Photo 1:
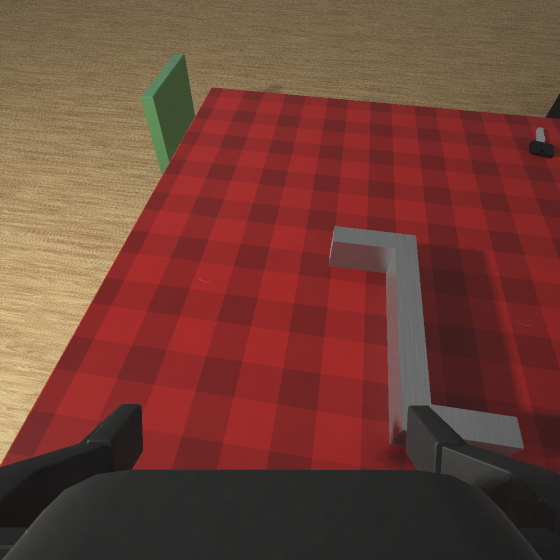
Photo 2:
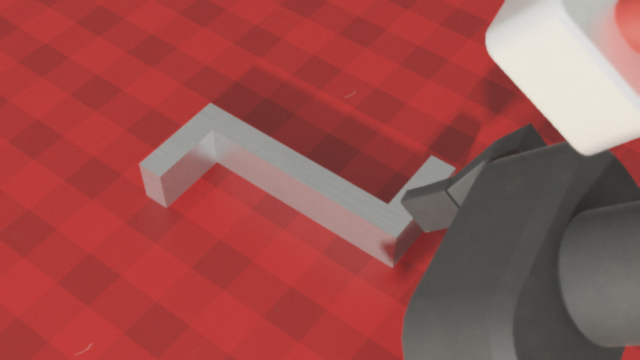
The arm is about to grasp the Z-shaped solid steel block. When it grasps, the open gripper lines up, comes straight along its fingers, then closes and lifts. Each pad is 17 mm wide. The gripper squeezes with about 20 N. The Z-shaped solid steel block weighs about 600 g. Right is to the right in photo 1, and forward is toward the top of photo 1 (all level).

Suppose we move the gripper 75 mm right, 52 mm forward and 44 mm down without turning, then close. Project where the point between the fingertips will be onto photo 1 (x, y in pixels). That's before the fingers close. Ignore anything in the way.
[410, 357]

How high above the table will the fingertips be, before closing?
13 mm

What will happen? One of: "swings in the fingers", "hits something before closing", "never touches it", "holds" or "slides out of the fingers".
holds

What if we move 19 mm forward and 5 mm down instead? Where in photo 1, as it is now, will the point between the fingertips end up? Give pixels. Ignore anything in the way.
[275, 386]

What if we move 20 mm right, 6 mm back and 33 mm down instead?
[321, 466]

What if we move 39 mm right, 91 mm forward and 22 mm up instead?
[356, 222]

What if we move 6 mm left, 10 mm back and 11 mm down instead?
[259, 464]

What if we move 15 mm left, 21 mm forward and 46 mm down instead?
[246, 414]

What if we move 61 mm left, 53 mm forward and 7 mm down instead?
[149, 320]
